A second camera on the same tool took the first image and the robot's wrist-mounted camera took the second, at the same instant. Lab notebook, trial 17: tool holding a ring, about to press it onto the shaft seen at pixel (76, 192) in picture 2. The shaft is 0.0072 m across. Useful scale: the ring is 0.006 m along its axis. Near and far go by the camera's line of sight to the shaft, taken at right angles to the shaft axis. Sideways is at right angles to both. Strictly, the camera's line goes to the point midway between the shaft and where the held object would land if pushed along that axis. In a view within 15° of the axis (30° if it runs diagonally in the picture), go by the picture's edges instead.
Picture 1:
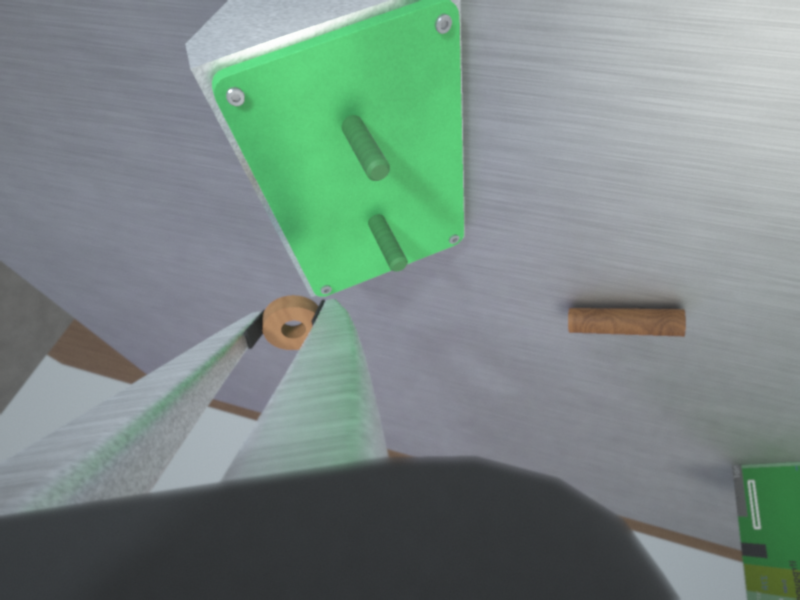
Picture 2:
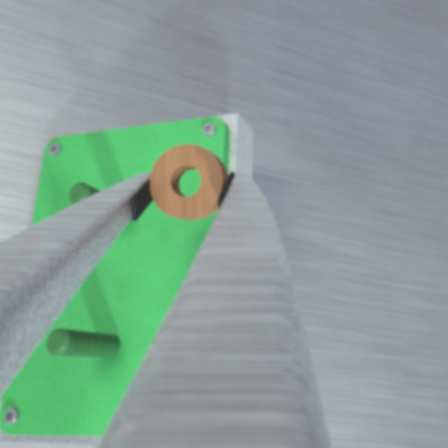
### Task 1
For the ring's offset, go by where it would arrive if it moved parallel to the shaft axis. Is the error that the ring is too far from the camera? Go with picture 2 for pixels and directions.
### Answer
No
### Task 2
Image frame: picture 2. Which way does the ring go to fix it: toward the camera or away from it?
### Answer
Away from the camera, 37.4 mm.
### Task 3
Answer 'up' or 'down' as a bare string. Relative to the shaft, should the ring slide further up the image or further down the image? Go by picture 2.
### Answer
down
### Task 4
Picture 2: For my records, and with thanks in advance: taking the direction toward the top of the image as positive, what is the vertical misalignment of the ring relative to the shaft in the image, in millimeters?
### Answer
+18.0 mm
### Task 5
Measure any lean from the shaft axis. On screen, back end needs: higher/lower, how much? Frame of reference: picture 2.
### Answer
Higher, 7°
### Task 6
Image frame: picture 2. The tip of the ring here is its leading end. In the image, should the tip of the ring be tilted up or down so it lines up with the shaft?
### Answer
down
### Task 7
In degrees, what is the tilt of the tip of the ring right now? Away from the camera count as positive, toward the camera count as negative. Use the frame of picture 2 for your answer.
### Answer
+13°
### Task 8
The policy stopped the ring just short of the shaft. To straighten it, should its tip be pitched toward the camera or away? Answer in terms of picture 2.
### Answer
Its tip should be pitched toward the camera.
